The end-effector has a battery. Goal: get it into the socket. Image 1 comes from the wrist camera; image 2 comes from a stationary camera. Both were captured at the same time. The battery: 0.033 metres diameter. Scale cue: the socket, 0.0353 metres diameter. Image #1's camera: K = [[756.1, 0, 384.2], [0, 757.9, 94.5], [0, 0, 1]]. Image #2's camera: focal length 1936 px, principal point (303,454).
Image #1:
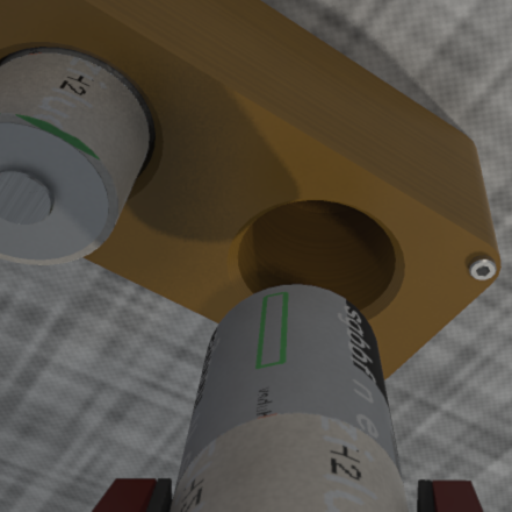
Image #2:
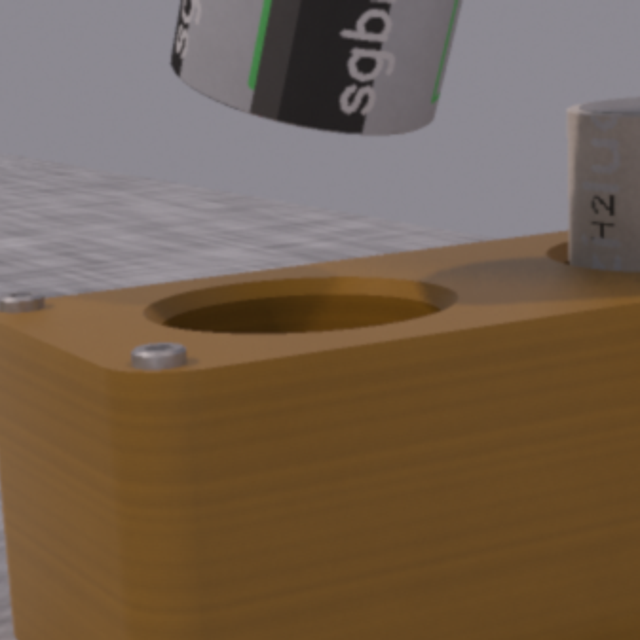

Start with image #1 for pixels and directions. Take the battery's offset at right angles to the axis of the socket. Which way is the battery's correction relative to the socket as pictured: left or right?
Right

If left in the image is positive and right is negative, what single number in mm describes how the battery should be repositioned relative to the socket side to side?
-3 mm

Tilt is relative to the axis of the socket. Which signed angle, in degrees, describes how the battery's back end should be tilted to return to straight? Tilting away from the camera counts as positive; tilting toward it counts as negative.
+19°

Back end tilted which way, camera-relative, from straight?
Toward the camera.

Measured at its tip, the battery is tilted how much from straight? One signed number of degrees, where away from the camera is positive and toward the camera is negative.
+19°

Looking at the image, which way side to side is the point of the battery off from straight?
Left
